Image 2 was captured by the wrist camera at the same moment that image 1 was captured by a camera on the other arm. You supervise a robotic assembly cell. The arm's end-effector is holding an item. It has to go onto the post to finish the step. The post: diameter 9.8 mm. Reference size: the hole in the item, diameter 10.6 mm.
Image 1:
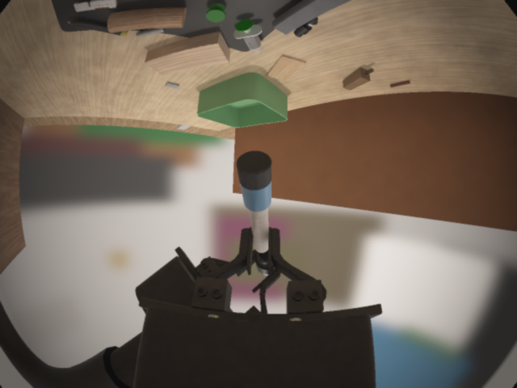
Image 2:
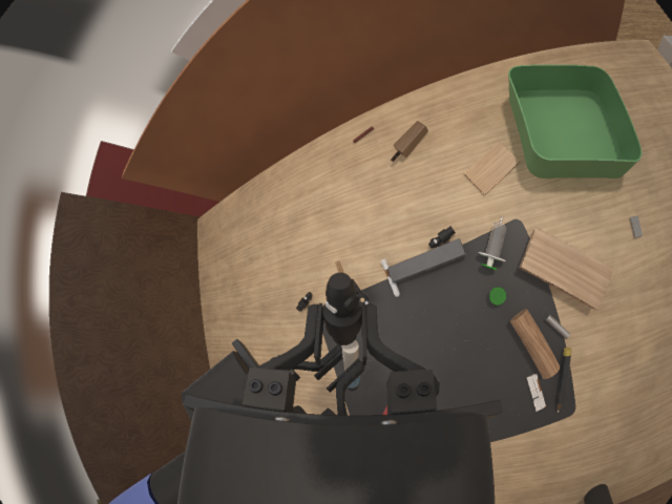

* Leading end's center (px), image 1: (266, 254)
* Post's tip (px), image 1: (261, 246)
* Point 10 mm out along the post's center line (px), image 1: (262, 251)
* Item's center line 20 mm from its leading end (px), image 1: (266, 262)
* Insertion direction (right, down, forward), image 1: [-0.06, -0.60, -0.80]
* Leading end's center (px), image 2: (344, 334)
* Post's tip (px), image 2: (350, 345)
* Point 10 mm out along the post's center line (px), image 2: (349, 338)
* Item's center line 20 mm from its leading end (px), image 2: (342, 315)
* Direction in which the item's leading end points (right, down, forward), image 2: [0.07, 0.70, 0.71]
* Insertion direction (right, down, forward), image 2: [0.07, 0.70, 0.71]
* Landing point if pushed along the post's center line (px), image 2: (345, 343)
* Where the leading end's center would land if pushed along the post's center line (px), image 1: (266, 247)
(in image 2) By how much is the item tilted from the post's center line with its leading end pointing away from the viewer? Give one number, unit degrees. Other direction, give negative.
0
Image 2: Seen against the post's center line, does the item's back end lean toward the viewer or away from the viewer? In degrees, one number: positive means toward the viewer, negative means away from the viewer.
0
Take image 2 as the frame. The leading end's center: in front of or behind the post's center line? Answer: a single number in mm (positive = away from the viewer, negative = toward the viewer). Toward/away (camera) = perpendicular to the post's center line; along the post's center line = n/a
1.4
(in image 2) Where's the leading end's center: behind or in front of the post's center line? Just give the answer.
Behind
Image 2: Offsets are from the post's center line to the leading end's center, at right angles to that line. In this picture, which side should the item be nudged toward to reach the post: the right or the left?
It should be nudged toward the right.
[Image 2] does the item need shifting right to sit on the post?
yes
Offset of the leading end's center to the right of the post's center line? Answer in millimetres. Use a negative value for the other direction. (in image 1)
2.8
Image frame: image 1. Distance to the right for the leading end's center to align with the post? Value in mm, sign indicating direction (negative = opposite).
-2.8
